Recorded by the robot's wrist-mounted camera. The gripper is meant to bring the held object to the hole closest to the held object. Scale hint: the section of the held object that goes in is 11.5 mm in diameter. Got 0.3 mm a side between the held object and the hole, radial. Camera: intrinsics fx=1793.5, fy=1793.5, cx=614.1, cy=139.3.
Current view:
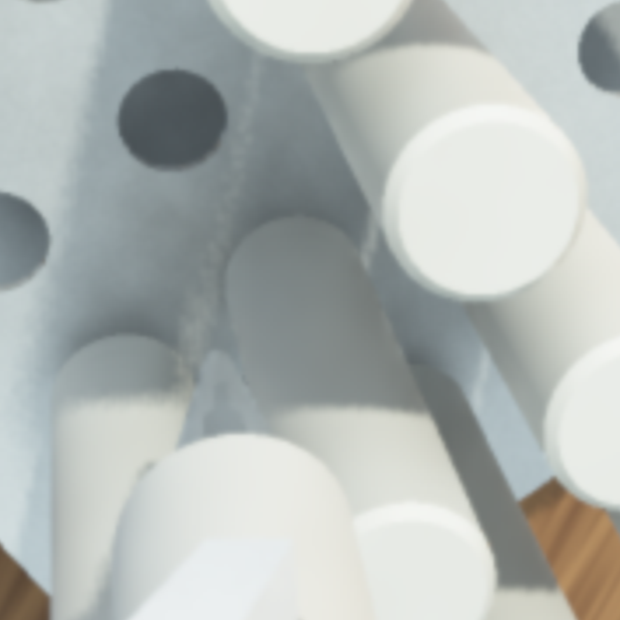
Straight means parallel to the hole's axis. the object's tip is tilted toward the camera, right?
no
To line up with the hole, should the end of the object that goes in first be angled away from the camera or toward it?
toward
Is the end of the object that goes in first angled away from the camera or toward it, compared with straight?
away
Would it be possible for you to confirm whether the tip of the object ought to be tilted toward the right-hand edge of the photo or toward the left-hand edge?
It ought to be tilted toward the left-hand edge.
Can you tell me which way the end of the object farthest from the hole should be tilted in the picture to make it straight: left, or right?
Right
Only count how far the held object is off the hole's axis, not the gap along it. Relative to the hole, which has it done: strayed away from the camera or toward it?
away
